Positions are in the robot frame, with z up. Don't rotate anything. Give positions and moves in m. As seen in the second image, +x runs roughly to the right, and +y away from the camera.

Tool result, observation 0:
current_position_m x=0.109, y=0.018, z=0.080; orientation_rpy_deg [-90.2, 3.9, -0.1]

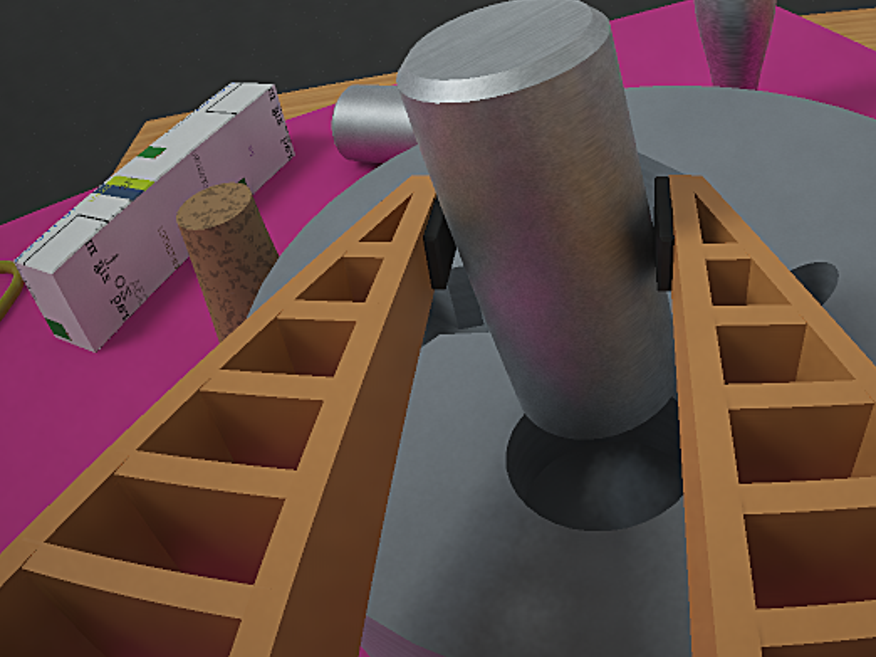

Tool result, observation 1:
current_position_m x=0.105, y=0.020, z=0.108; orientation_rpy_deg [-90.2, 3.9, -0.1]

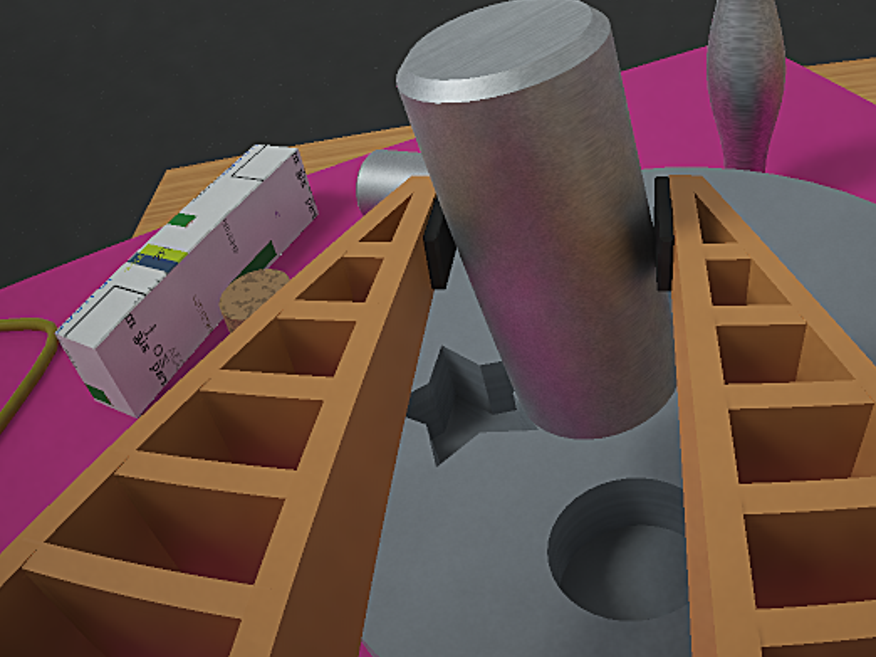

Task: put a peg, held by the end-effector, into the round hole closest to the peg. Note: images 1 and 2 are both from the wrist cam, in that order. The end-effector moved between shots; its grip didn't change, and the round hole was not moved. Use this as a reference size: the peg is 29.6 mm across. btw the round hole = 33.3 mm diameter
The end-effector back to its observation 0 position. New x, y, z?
x=0.109, y=0.018, z=0.080
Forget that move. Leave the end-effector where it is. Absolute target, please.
x=0.105, y=0.020, z=0.108
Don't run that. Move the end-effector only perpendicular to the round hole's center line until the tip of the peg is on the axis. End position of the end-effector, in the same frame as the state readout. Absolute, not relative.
x=0.109, y=0.005, z=0.108
